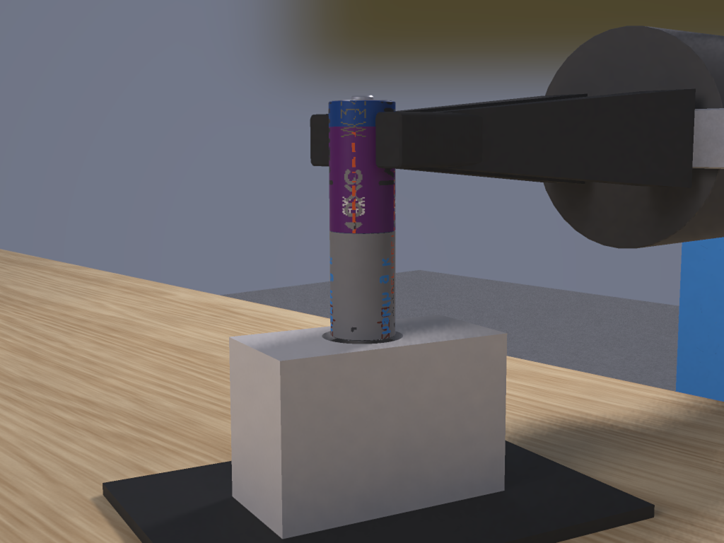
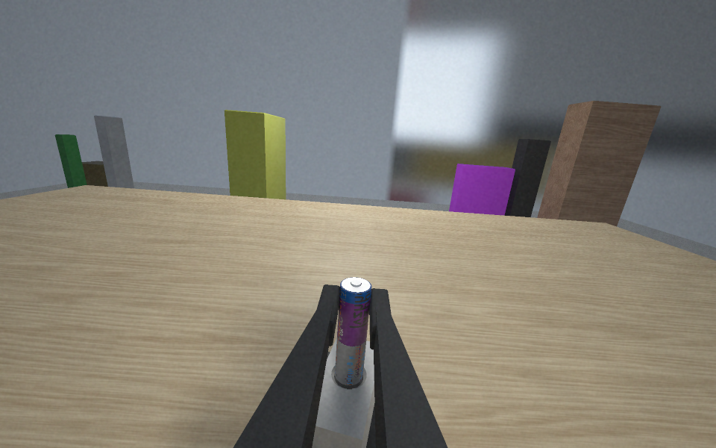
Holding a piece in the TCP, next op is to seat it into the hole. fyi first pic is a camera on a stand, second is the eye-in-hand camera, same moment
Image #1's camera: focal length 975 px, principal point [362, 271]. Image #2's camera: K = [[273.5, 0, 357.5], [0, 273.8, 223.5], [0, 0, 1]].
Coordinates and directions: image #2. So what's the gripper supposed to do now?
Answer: It's lined up and straight, so slide it straight in.
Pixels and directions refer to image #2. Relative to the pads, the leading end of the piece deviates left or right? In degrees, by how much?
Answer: 0°
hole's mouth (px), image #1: [362, 335]
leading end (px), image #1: [362, 335]
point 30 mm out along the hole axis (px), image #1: [362, 229]
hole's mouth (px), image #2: [349, 373]
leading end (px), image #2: [348, 373]
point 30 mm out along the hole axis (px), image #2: [352, 335]
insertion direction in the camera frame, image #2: [-0.07, 0.95, 0.30]
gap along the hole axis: 0 mm
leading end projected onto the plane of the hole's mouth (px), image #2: [348, 373]
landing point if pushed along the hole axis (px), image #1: [362, 335]
